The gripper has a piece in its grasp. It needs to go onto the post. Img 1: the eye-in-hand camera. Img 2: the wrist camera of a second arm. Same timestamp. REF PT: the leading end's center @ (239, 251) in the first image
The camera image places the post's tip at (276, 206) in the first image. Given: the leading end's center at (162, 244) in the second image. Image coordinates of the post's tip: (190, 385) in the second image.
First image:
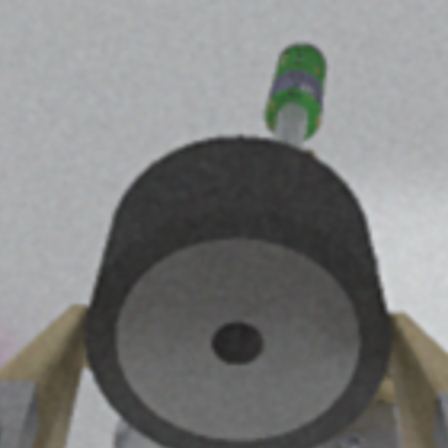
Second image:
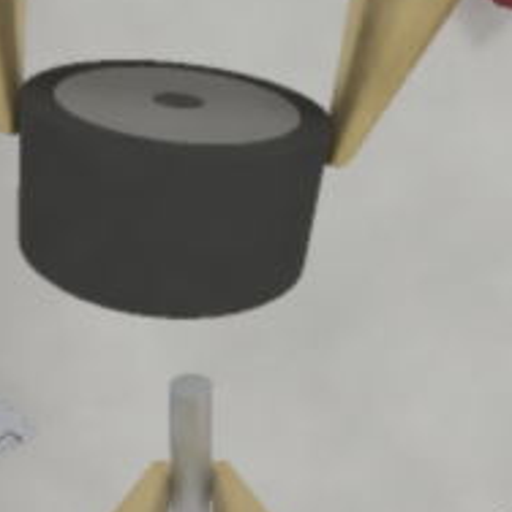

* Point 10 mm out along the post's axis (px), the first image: (271, 231)
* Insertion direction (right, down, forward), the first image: [0.12, -0.24, 0.96]
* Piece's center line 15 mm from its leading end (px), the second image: (173, 147)
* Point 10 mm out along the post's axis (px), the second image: (190, 327)
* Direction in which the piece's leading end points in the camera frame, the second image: [-0.11, 0.89, 0.44]
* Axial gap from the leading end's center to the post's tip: 22.4 mm
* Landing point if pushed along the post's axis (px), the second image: (164, 376)
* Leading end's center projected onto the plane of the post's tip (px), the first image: (254, 192)

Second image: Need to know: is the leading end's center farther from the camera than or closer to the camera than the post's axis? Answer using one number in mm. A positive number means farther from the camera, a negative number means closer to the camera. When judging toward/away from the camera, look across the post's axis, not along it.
2.5

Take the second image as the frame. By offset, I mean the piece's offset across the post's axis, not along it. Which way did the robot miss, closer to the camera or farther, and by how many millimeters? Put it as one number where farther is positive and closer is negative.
+2.5 mm

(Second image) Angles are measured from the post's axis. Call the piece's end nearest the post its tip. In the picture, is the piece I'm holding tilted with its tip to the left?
Yes

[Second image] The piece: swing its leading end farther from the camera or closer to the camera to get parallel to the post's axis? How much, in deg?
5.4° closer

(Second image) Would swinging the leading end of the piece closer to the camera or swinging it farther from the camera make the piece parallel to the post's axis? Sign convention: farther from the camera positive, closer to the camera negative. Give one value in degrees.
-5.4

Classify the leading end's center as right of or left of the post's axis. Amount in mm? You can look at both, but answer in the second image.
4.0 mm left

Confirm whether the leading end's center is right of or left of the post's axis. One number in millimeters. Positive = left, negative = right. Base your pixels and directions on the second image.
4.0
